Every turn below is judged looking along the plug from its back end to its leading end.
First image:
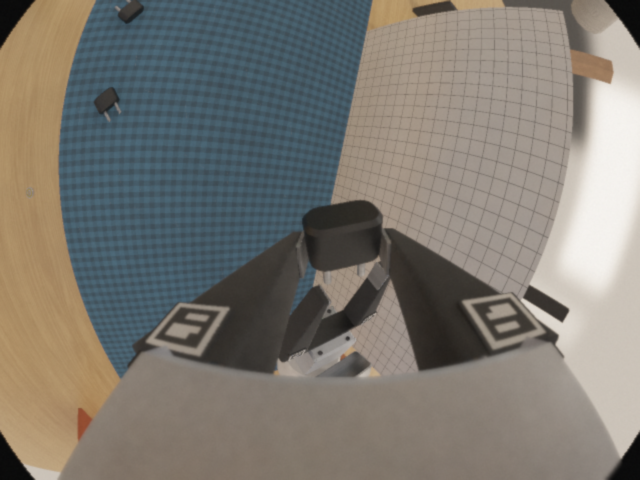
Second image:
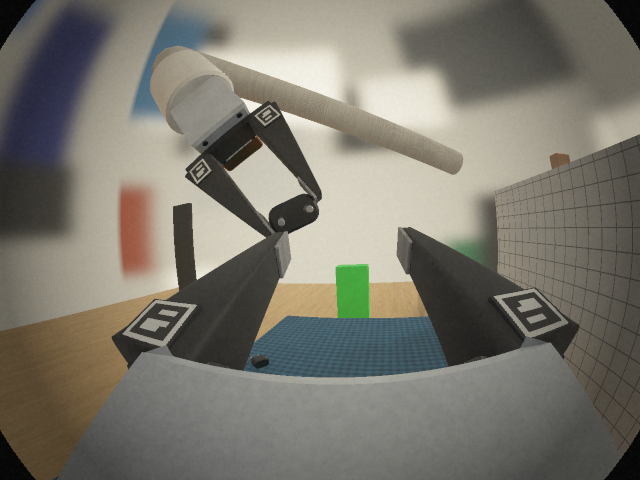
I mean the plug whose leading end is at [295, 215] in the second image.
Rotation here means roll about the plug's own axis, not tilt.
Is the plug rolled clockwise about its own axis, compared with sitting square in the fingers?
no
